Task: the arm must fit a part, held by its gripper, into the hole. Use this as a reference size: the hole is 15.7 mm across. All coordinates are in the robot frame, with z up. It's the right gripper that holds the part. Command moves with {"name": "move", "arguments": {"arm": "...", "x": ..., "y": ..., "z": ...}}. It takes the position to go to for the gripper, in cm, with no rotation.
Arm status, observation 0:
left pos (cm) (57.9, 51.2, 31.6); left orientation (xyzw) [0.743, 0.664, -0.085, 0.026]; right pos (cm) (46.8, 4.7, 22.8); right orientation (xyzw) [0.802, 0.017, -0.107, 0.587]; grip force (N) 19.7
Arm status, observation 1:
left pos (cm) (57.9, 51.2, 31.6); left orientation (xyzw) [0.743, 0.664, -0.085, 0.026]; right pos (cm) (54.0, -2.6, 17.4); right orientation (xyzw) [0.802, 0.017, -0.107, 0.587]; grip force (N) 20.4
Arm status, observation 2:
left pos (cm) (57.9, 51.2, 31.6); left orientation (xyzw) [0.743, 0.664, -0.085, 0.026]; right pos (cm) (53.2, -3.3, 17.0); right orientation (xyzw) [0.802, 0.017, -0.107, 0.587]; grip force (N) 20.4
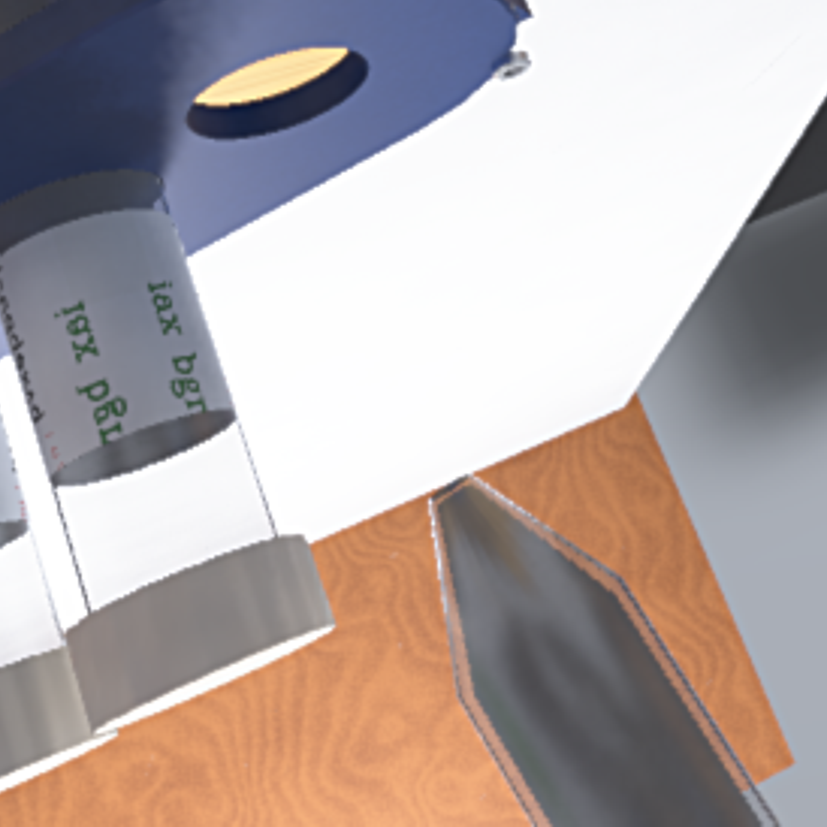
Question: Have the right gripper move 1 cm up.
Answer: {"name": "move", "arguments": {"arm": "right", "x": 53.2, "y": -3.3, "z": 18.0}}

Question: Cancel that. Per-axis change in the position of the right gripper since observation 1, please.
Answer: (-0.8, -0.7, -0.4)

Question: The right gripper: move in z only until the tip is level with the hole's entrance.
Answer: {"name": "move", "arguments": {"arm": "right", "x": 53.2, "y": -3.3, "z": 13.4}}
